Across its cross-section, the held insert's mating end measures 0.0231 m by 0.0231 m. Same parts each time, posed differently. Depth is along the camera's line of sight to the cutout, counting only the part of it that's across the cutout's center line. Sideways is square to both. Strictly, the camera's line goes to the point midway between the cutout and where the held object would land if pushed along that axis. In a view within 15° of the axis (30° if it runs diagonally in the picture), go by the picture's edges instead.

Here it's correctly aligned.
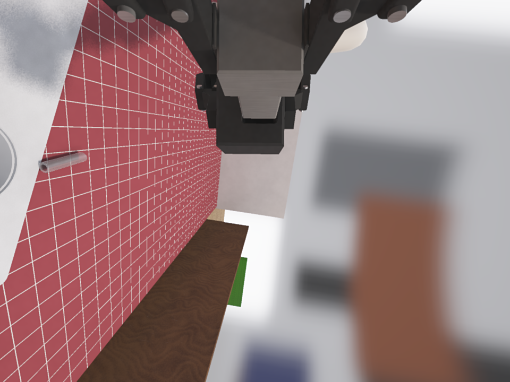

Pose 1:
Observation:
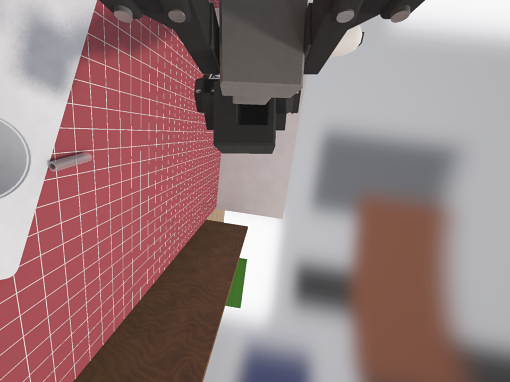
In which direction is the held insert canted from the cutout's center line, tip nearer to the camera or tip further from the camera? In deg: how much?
Further, 11 degrees

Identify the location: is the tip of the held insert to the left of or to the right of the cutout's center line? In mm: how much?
Left, 1 mm

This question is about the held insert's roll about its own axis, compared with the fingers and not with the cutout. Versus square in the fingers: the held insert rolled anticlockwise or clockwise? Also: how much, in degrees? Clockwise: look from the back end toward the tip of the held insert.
Clockwise, 1 degree

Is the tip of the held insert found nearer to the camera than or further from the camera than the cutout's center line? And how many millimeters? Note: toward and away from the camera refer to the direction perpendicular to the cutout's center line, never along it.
Further, 7 mm

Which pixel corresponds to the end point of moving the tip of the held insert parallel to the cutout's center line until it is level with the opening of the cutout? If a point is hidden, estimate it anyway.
(250, 100)

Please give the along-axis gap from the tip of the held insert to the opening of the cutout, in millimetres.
24 mm

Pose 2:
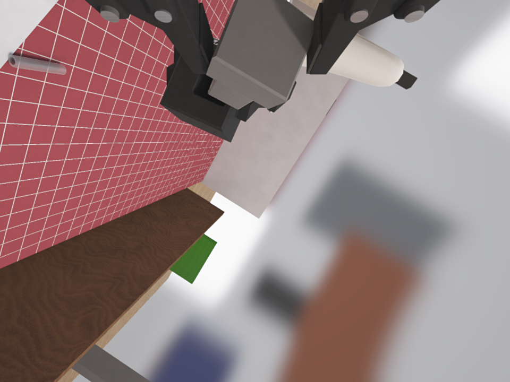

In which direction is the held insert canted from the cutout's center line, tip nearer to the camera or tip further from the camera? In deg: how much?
Further, 16 degrees

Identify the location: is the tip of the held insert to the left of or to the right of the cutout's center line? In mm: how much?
Right, 9 mm

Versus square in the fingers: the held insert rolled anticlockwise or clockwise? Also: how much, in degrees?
Clockwise, 24 degrees

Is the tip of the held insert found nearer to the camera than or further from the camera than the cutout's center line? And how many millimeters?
Nearer, 8 mm

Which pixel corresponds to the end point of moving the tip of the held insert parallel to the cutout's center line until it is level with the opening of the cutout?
(230, 90)

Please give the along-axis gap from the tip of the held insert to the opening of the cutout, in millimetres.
6 mm

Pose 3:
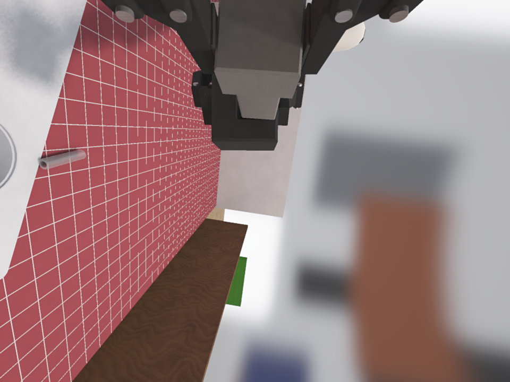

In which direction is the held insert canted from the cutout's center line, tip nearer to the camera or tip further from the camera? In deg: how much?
0 degrees

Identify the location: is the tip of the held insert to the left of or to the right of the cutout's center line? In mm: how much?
Right, 4 mm

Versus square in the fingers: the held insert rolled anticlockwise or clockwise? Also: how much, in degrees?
Clockwise, 4 degrees

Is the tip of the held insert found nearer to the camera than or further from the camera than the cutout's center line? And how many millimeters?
Nearer, 4 mm

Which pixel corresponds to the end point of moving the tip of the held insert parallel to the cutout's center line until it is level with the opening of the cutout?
(259, 107)

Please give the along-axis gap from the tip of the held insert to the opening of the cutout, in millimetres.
11 mm

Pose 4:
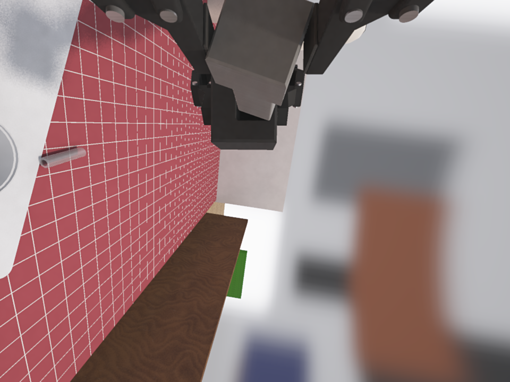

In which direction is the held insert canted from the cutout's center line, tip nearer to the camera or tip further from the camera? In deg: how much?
0 degrees

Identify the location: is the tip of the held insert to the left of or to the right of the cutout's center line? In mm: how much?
Right, 5 mm

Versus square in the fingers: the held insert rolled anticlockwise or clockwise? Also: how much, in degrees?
Clockwise, 19 degrees

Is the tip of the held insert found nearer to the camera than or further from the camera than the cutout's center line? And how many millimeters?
Nearer, 2 mm

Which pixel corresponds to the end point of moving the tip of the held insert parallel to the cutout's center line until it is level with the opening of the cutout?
(259, 105)

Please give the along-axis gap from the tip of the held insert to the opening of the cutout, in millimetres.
11 mm

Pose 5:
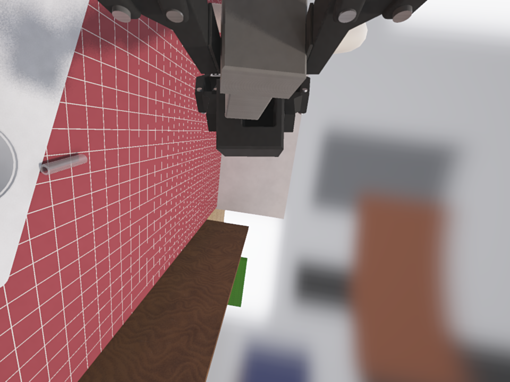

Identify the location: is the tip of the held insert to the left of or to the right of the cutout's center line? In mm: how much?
Left, 12 mm

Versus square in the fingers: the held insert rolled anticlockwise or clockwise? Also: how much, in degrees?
0 degrees

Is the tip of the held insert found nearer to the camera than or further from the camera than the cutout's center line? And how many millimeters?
Further, 3 mm

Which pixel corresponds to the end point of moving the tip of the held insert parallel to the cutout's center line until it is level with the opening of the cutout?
(242, 107)

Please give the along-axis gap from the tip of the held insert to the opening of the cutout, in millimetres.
9 mm

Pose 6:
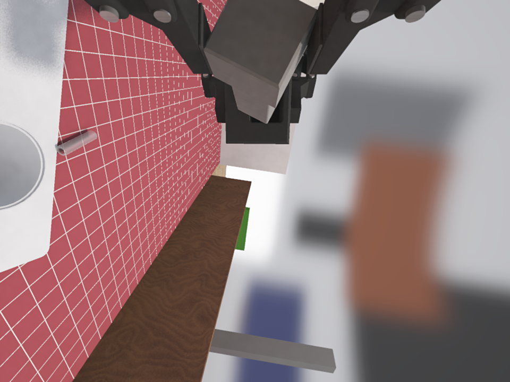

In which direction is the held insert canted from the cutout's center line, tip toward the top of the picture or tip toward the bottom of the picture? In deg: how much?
Down, 13 degrees

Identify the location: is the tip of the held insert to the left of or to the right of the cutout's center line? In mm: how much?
Left, 5 mm

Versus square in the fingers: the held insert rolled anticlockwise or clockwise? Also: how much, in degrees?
Clockwise, 27 degrees

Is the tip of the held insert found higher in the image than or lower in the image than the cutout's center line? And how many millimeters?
0 mm

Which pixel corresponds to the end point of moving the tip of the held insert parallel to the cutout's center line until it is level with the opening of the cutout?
(259, 104)

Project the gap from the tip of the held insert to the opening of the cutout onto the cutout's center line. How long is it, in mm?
Unclear from nearly end-on: about 4 to 23 mm. A side view would help.
